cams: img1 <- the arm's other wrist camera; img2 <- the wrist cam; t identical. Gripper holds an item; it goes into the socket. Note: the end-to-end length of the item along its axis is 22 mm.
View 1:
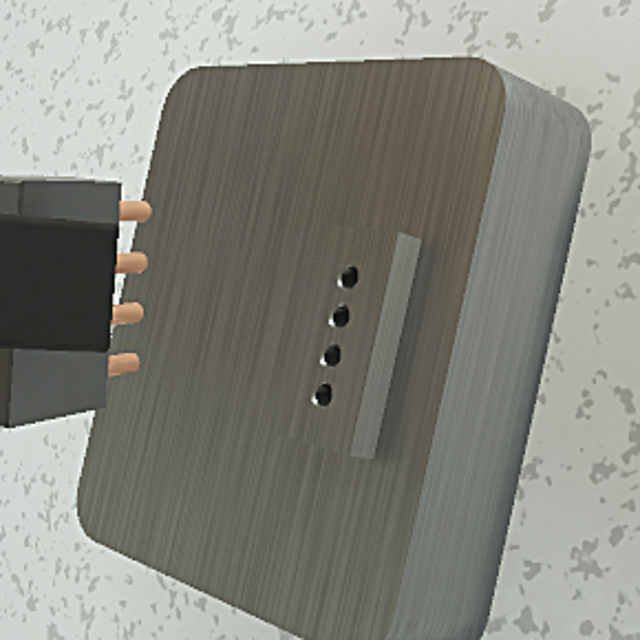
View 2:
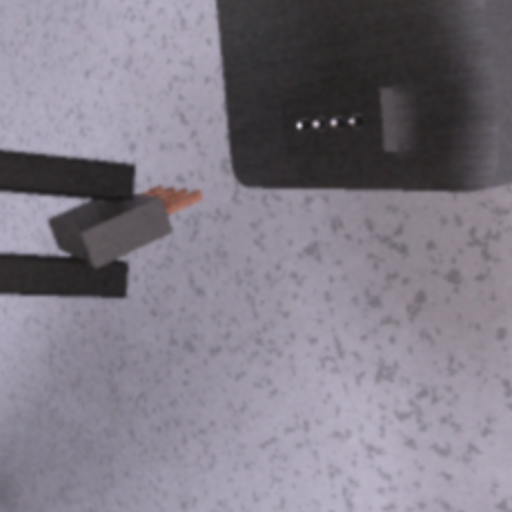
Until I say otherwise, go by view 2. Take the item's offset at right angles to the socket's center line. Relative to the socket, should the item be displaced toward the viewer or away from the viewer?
Toward the viewer

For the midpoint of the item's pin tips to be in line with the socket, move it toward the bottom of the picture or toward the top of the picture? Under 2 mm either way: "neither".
Up

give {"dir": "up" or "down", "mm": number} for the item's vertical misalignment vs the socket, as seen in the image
{"dir": "down", "mm": 10}

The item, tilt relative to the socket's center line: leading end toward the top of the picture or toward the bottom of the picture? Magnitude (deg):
15.6 deg up

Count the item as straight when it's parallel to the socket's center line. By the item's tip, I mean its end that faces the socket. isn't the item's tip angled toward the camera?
yes

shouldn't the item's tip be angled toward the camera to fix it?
no
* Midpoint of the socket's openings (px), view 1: (335, 336)
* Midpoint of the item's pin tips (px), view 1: (137, 287)
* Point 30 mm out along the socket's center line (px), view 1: (157, 292)
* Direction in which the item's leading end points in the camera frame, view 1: [0.59, -0.07, 0.80]
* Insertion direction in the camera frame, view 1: [0.76, 0.18, 0.62]
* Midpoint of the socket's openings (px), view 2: (329, 123)
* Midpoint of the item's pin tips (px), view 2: (179, 192)
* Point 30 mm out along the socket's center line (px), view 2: (224, 129)
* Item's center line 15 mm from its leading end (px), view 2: (104, 226)
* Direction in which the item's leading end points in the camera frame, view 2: [0.86, -0.41, 0.31]
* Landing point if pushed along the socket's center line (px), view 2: (331, 171)
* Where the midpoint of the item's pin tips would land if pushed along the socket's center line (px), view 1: (397, 351)

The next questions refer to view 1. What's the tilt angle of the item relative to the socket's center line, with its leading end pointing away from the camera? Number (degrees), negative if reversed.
16.8

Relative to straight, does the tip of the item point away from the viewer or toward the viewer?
away
